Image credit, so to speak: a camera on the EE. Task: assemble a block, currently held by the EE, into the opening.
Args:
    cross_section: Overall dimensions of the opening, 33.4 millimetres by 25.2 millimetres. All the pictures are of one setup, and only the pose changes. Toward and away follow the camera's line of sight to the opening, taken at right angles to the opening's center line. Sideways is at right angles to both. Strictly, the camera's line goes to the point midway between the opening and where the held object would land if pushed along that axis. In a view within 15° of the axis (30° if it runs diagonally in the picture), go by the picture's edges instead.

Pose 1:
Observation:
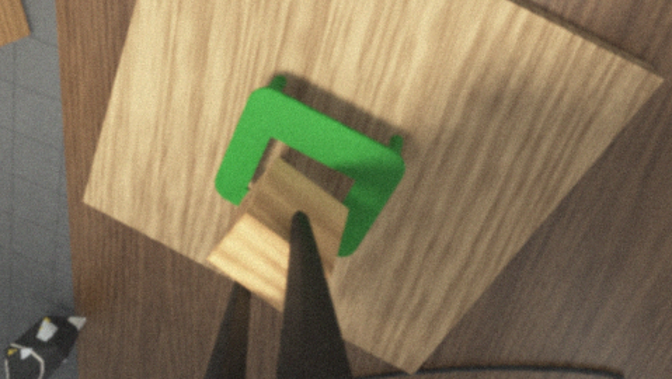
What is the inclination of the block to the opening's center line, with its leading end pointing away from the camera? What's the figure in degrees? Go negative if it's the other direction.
2
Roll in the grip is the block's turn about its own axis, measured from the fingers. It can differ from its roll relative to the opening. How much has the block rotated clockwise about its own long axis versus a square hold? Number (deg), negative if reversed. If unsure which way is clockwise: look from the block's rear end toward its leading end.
-3
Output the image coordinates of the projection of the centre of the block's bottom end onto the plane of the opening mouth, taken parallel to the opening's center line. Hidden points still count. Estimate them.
[300, 191]

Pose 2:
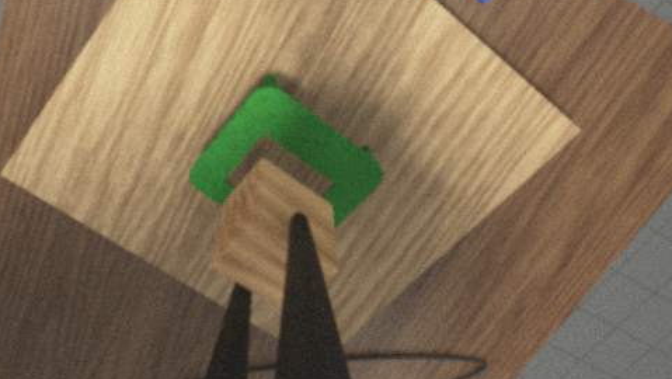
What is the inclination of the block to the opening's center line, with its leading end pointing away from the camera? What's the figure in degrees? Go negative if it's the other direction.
0
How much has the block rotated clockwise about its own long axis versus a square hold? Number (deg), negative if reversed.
0
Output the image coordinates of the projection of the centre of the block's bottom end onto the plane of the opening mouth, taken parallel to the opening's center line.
[279, 182]

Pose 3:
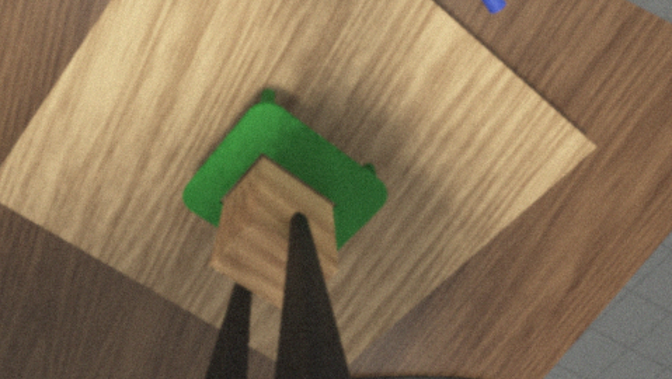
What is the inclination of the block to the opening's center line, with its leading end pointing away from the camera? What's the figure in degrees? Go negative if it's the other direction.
0
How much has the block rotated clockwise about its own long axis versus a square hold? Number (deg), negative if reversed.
0
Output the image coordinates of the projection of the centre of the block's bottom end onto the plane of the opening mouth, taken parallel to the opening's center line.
[278, 201]

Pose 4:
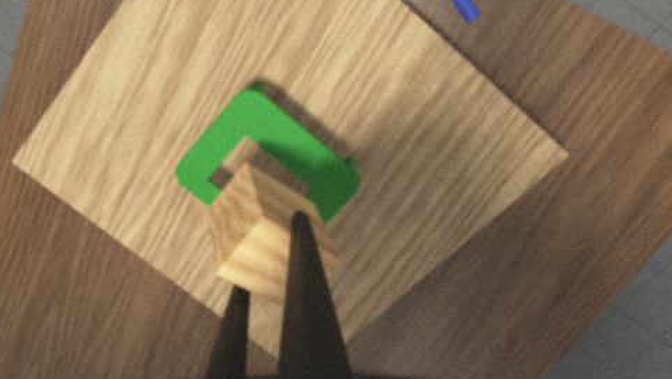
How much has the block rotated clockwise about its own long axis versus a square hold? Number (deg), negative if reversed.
1
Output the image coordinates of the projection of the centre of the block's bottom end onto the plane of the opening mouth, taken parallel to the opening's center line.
[270, 180]

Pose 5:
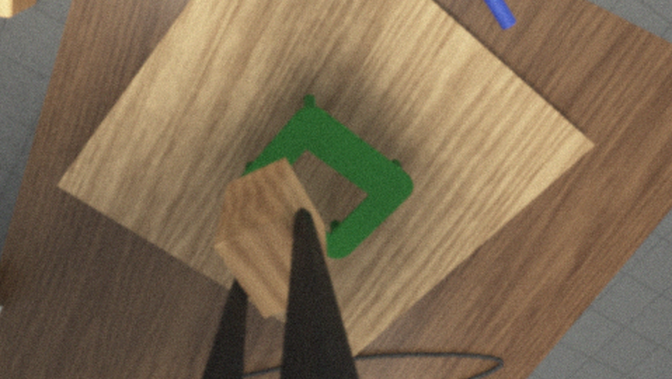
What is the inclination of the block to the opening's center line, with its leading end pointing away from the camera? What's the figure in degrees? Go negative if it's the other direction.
0
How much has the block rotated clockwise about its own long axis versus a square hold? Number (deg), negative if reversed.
24
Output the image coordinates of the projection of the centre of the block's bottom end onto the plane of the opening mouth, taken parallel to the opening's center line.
[279, 166]
